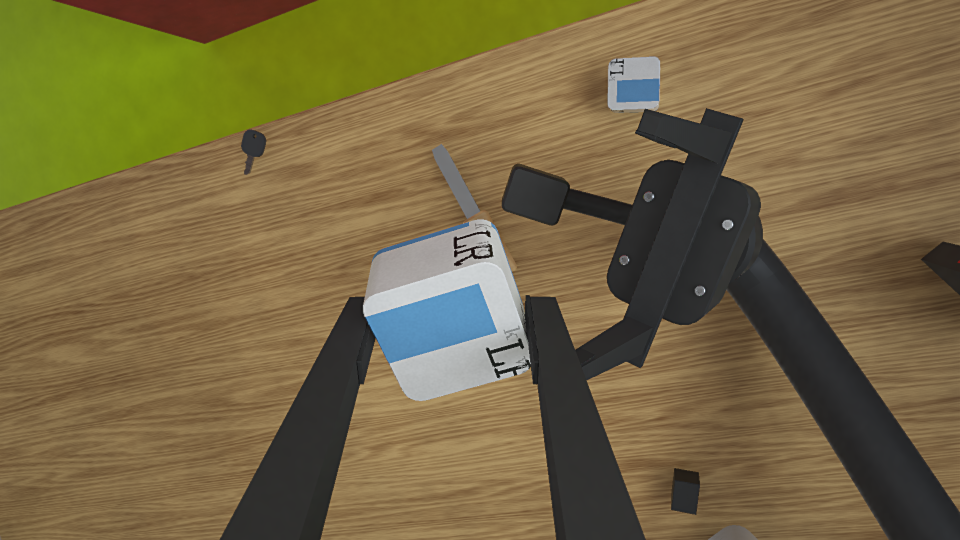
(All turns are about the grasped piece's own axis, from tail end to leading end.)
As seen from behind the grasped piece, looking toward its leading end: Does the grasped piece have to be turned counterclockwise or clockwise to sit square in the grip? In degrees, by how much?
18° clockwise
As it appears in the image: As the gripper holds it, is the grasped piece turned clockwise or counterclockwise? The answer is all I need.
Counterclockwise
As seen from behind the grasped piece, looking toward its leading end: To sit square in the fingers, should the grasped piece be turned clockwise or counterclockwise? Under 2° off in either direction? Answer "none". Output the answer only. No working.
Clockwise
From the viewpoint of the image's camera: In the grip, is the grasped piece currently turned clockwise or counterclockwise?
Counterclockwise
